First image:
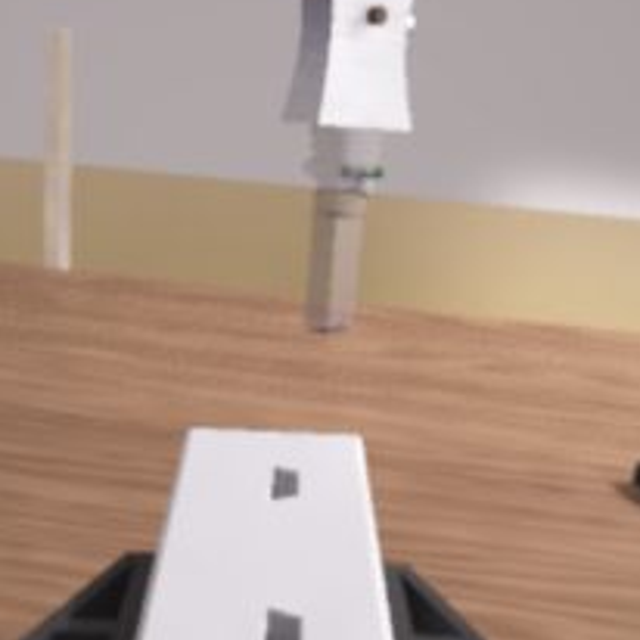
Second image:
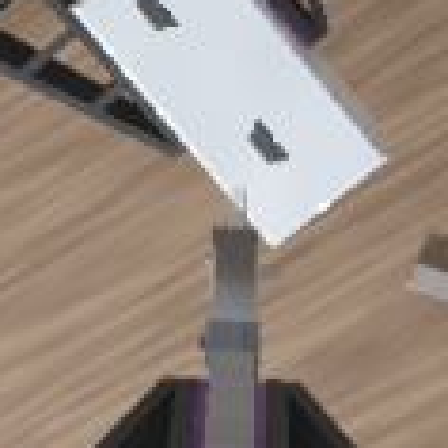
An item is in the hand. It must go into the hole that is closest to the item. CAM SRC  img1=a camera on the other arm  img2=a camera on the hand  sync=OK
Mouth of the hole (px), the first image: (284, 482)
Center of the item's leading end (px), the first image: (332, 329)
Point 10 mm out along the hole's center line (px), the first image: (288, 413)
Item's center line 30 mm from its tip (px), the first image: (350, 87)
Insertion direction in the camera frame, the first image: [-0.04, 0.96, 0.27]
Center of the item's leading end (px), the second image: (236, 206)
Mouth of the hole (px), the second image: (266, 144)
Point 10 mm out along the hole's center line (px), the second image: (263, 161)
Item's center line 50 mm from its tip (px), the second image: (230, 408)
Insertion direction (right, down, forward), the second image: [0.08, -0.15, 0.99]
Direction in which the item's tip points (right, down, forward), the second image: [0.02, -0.27, 0.96]
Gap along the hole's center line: 21.4 mm
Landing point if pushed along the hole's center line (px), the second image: (246, 165)
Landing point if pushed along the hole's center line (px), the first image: (322, 481)

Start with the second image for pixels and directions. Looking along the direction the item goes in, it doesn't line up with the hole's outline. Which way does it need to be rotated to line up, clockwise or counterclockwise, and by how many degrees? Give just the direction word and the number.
counterclockwise 42

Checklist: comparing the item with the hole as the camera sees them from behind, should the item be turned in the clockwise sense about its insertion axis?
No

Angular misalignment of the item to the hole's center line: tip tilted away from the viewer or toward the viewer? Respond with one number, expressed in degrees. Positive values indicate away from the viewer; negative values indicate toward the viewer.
-6

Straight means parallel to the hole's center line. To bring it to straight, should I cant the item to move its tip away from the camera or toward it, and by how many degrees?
Tip away from the camera, 6°

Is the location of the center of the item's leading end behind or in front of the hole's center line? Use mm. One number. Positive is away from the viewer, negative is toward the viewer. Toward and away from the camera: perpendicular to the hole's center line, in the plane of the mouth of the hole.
4.4

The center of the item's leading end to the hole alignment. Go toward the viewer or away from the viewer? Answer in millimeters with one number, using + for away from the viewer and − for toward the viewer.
-4.4

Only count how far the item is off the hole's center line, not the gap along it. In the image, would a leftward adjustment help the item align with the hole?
No

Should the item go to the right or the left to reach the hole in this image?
The right

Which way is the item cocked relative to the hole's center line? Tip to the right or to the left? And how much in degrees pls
Left, 5 deg

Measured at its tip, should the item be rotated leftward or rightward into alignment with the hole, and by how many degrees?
Rightward, 5°

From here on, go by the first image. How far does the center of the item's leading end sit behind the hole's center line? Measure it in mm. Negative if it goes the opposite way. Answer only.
0.9

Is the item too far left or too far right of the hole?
right

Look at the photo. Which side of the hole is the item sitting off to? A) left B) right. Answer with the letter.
B
